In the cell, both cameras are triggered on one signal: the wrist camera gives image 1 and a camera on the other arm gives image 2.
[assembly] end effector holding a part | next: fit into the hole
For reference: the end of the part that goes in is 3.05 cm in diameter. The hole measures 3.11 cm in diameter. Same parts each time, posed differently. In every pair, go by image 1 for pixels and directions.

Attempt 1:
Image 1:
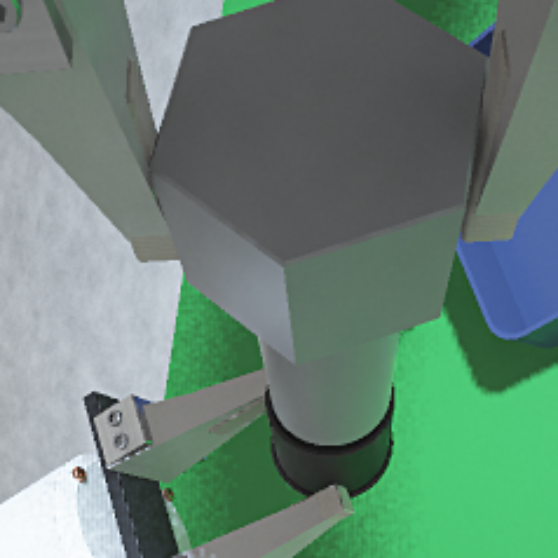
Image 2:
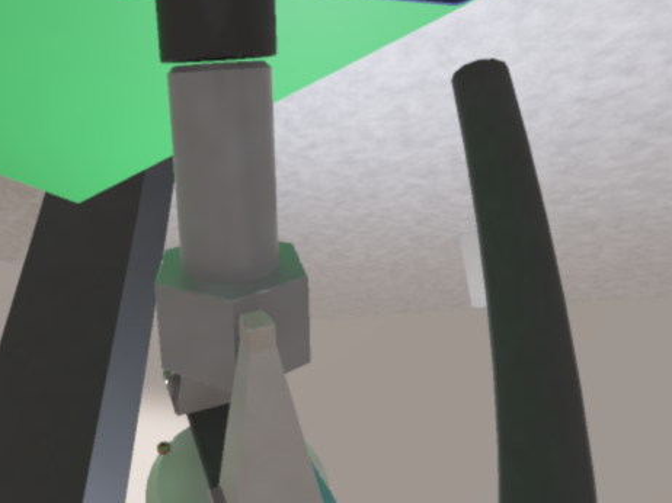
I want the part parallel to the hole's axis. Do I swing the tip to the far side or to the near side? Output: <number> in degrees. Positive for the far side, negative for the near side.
0

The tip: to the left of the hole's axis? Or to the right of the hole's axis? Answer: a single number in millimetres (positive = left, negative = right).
-0.2

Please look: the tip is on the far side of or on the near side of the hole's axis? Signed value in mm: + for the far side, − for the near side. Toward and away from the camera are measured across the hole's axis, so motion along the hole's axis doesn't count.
+0.1
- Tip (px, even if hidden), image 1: (330, 393)
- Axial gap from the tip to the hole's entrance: 1.2 mm

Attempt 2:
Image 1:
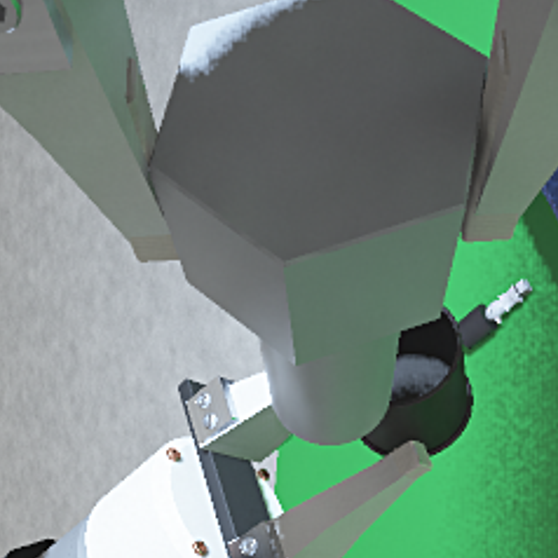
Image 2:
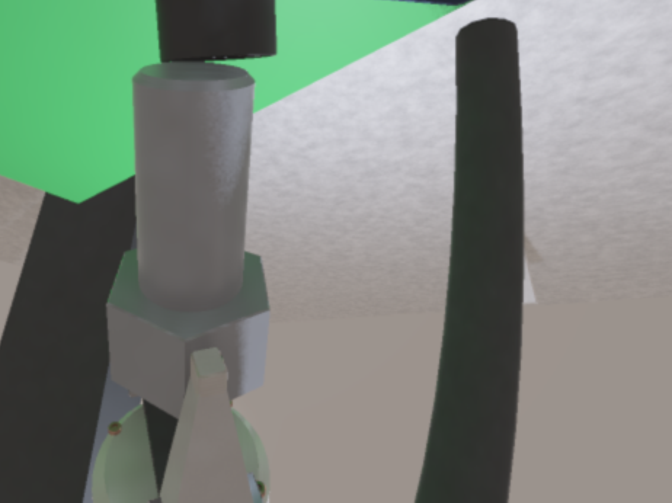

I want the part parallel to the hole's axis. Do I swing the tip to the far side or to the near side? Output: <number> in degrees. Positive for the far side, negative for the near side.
-5

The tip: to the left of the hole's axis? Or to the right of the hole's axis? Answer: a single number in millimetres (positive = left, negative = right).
+19.5

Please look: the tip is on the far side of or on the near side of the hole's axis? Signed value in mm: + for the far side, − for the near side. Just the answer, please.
-7.0
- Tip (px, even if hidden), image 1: (330, 393)
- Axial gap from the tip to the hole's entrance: 2.8 mm

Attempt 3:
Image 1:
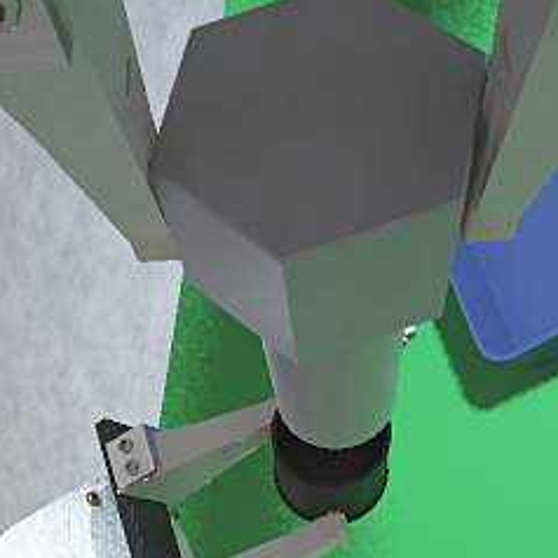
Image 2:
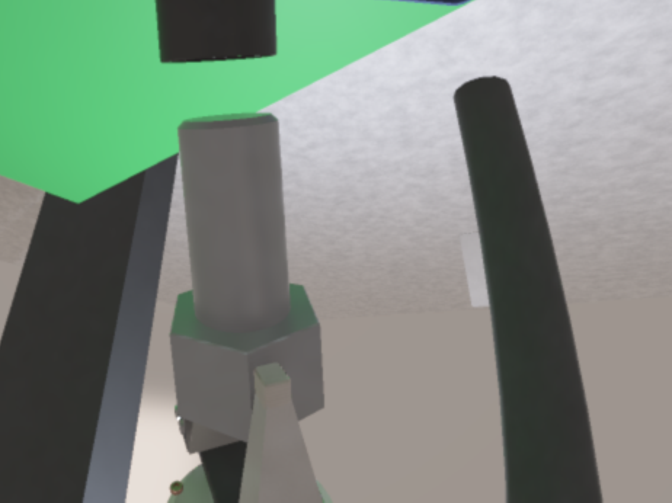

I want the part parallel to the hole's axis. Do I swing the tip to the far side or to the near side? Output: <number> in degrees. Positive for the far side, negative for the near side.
+1

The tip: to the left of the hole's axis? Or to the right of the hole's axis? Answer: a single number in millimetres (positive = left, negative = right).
-1.5

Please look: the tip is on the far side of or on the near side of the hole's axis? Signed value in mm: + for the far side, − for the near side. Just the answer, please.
+2.2
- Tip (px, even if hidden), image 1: (336, 396)
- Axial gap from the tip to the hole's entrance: 16.9 mm
